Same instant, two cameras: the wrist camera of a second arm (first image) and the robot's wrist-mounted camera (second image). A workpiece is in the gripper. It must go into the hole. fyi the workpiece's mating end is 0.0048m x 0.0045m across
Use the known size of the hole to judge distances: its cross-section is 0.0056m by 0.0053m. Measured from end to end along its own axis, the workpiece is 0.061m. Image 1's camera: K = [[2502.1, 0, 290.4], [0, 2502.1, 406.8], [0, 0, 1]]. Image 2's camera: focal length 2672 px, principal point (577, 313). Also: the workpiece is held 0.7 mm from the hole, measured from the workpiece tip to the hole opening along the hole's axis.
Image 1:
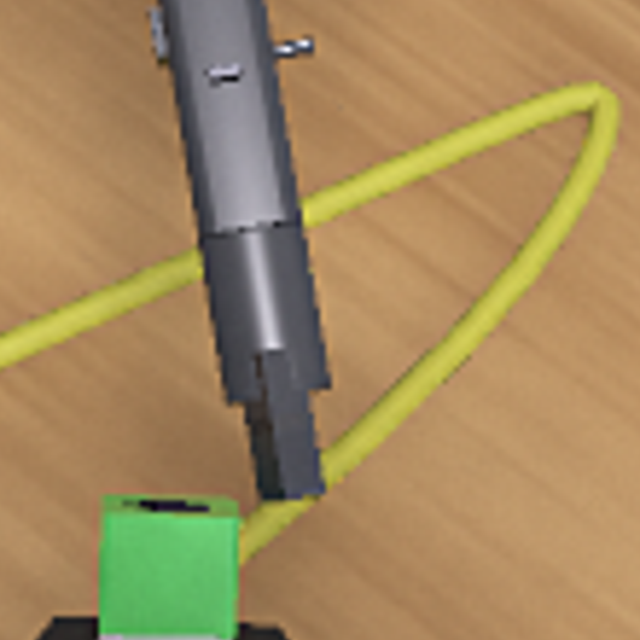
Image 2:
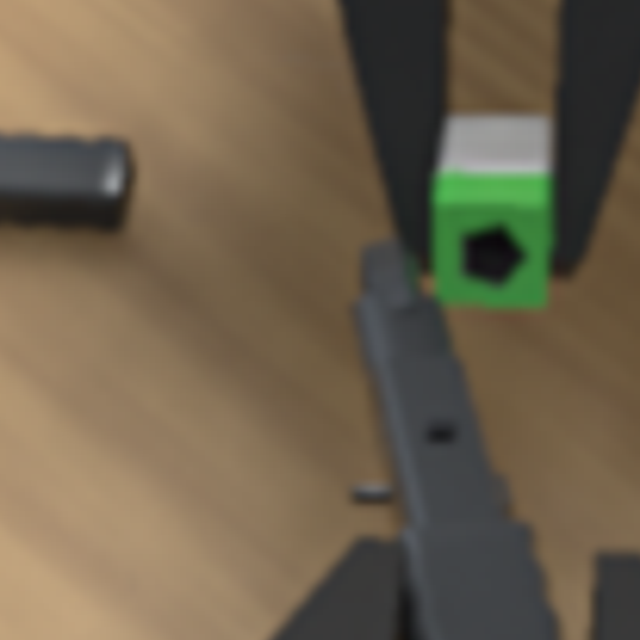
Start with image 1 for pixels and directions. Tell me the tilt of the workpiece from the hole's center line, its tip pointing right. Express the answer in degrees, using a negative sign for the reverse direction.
+12
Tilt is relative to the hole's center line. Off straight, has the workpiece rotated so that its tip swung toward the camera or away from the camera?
Toward the camera
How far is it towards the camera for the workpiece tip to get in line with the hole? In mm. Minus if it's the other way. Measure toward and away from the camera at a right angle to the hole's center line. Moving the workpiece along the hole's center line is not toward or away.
+1
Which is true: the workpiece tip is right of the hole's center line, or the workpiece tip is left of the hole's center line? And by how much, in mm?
8 mm right
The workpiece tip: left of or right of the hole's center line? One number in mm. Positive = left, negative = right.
-8
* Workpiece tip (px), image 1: (296, 498)
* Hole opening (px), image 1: (170, 506)
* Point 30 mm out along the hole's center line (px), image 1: (187, 56)
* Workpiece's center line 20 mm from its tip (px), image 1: (247, 210)
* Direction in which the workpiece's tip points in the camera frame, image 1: [0.17, 0.98, -0.09]
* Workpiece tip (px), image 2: (384, 260)
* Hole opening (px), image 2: (490, 255)
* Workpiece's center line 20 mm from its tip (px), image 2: (420, 404)
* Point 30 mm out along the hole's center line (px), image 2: (477, 407)
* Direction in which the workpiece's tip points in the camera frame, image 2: [-0.19, -0.55, 0.81]
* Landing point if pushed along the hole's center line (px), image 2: (384, 256)
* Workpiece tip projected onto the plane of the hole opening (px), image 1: (295, 509)
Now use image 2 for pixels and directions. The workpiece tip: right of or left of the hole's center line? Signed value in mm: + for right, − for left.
-8
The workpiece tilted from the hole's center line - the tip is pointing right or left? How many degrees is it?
13° left
